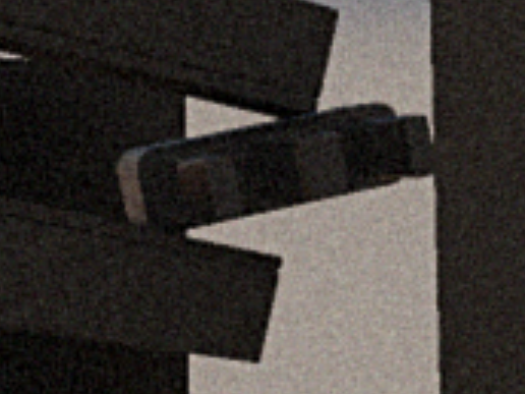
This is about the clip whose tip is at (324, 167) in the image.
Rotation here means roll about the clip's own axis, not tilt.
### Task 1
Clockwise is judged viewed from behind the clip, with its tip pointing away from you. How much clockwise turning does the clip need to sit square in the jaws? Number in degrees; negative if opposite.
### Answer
-25
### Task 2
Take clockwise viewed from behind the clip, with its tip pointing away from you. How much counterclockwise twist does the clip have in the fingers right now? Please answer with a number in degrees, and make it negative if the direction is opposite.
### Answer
-25
